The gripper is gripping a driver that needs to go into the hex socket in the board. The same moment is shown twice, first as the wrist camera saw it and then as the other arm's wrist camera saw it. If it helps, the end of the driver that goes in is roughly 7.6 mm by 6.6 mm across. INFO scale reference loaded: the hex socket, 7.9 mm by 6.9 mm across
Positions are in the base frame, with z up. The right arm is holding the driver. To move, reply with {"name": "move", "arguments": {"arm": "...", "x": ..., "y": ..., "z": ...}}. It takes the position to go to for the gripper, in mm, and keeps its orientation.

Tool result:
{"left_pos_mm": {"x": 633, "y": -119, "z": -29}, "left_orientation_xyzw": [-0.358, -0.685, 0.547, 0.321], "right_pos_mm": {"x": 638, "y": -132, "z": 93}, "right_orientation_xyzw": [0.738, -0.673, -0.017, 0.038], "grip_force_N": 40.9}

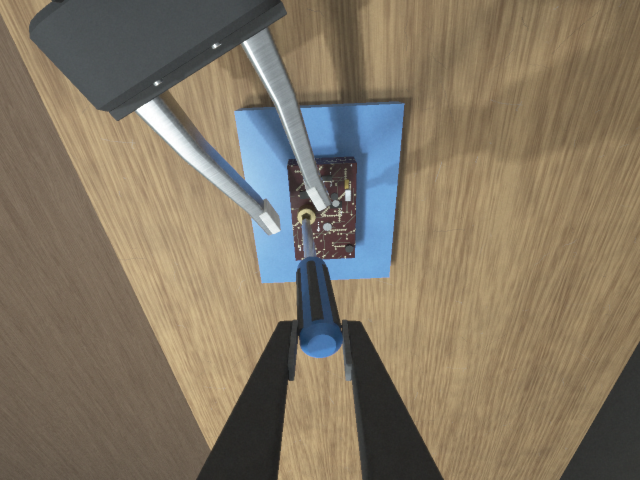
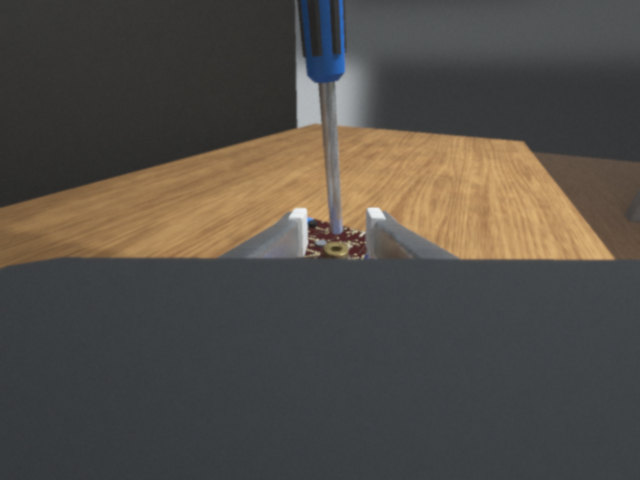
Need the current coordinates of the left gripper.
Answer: {"x": 633, "y": -119, "z": -29}
